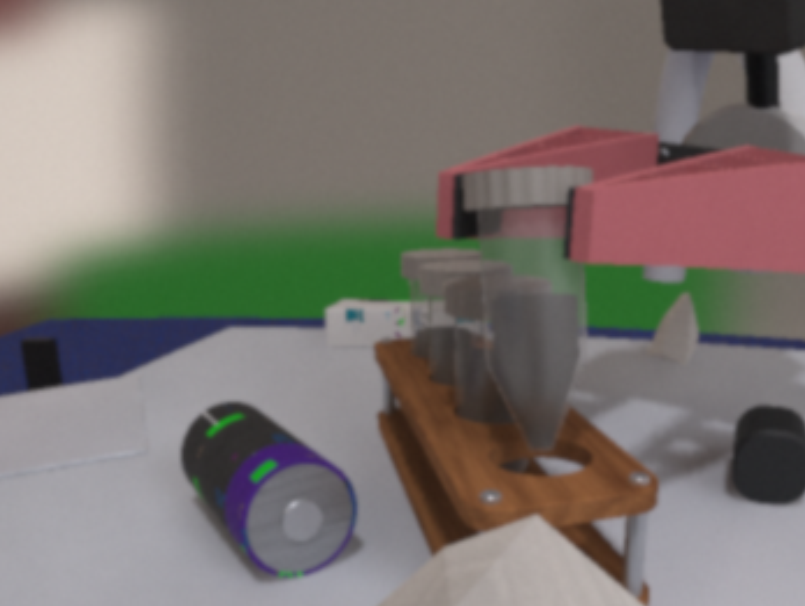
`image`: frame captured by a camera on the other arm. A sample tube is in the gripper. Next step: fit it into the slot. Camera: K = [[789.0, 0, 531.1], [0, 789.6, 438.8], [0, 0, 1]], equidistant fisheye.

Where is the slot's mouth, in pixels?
(540, 455)
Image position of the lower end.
(541, 448)
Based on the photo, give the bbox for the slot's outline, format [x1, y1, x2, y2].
[488, 438, 592, 475]
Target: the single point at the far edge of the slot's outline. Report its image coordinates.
(540, 438)
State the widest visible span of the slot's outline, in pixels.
104 px
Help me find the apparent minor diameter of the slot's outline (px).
38 px
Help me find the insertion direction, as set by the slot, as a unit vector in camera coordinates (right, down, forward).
[-0.01, 0.94, 0.34]
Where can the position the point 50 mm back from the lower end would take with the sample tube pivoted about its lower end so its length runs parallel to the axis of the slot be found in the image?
(544, 239)
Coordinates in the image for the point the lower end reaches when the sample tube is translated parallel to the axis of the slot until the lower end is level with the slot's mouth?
(541, 454)
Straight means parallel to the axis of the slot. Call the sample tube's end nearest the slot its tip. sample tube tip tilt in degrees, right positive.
3
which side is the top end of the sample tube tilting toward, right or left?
left
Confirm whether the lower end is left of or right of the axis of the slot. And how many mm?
Right, 0.1 mm
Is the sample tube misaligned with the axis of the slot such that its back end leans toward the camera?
No
